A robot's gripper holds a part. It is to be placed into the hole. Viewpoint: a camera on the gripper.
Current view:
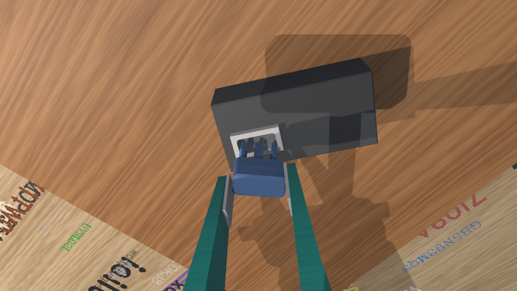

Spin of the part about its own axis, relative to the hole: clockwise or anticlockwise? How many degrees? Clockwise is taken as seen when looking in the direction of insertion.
18.1 deg clockwise
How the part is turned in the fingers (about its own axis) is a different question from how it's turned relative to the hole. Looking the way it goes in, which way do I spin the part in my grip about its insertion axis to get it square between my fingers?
Counterclockwise
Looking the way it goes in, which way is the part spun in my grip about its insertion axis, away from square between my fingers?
Clockwise
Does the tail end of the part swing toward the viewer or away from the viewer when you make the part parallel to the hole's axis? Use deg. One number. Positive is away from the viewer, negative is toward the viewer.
3.0
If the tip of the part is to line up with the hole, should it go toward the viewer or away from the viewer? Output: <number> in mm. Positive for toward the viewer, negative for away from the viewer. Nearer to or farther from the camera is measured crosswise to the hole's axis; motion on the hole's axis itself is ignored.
2
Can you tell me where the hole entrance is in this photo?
[257, 143]
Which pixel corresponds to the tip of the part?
[258, 148]
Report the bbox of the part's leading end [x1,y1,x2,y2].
[241, 140, 275, 156]
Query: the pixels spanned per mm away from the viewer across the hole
1.7
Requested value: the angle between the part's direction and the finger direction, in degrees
3.7
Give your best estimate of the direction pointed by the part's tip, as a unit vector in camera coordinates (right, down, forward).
[-0.01, -0.43, 0.90]
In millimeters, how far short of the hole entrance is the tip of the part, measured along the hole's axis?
1 mm
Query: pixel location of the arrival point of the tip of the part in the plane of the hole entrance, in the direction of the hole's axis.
[258, 147]
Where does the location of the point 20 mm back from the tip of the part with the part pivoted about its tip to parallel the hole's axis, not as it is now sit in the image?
[258, 168]
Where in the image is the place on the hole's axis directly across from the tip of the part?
[257, 144]
